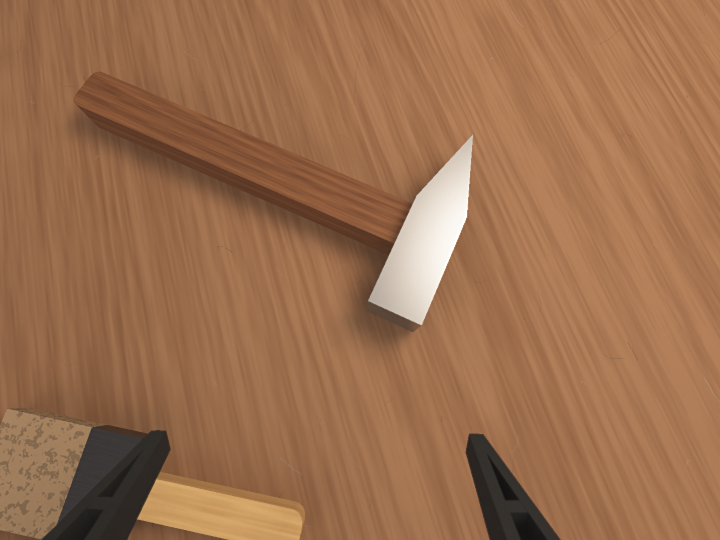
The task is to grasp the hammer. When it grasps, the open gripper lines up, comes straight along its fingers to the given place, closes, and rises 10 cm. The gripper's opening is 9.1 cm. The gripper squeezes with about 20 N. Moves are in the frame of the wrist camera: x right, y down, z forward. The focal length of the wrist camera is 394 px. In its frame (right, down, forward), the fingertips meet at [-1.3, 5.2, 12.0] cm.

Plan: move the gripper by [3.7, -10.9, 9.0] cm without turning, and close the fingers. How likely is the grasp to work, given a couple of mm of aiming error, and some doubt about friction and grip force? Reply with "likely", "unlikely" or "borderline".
unlikely

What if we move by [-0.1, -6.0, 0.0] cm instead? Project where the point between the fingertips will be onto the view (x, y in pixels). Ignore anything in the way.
[315, 243]

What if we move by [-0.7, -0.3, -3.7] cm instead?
[269, 502]

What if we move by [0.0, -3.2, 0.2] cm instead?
[319, 336]
